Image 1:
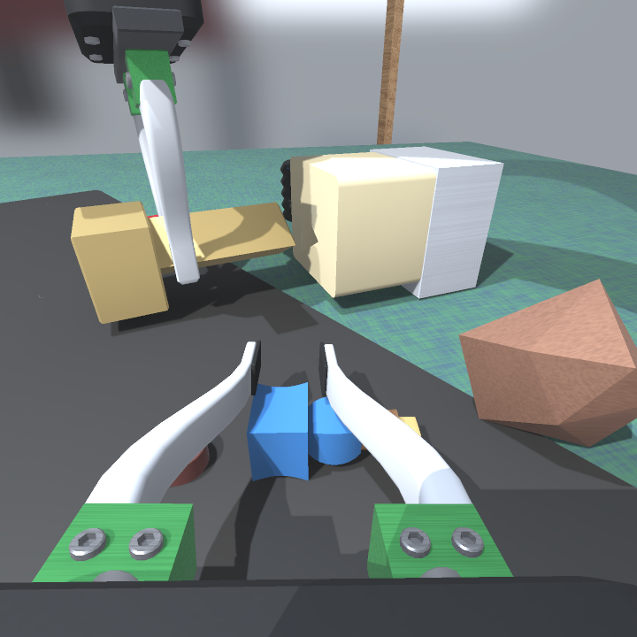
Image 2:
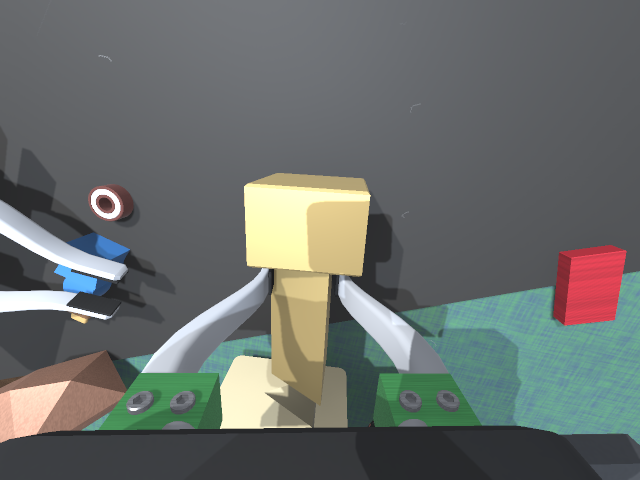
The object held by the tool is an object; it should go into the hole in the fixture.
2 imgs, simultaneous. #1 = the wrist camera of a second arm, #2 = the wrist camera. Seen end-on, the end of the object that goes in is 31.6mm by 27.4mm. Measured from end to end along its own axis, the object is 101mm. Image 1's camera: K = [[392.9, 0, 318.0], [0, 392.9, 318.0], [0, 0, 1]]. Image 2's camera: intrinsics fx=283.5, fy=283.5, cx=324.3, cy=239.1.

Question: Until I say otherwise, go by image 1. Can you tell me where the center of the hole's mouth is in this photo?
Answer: [306, 231]
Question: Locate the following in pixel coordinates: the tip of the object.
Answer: [285, 233]
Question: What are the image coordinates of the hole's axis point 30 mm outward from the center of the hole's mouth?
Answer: [255, 237]
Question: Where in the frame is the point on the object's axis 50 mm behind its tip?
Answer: [196, 247]
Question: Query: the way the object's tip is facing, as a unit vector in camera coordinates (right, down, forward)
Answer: [0.90, -0.23, 0.37]
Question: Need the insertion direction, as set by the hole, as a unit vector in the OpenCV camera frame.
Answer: [0.93, -0.19, 0.33]
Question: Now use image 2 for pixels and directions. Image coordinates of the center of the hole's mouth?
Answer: [298, 397]
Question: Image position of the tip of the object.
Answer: [306, 379]
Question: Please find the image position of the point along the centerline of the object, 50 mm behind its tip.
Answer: [309, 293]
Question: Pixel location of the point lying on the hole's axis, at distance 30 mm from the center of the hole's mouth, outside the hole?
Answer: [303, 351]
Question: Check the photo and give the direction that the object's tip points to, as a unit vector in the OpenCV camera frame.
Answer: [-0.05, 0.95, 0.32]
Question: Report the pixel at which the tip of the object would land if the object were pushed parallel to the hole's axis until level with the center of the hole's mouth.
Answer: [304, 396]
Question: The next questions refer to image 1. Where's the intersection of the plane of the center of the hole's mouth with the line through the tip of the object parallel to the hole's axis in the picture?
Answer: [304, 231]
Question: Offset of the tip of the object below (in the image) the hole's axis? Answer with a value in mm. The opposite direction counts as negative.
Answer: -0.2
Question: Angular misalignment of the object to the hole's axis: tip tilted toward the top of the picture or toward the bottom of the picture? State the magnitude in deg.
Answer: up, 1.7°
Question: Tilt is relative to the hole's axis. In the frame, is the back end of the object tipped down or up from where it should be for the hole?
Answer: down
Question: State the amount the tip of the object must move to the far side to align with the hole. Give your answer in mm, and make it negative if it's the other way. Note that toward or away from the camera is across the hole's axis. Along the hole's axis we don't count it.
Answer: -2.8
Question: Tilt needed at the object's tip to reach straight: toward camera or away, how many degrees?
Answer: Toward, 2.8°
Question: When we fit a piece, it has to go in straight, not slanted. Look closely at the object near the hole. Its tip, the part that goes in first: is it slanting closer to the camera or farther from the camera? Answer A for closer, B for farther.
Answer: B
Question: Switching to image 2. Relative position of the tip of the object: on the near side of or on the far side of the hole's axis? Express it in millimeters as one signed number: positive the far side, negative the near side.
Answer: 0.6
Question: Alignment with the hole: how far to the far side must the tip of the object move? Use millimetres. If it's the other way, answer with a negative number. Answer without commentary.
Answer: -0.6
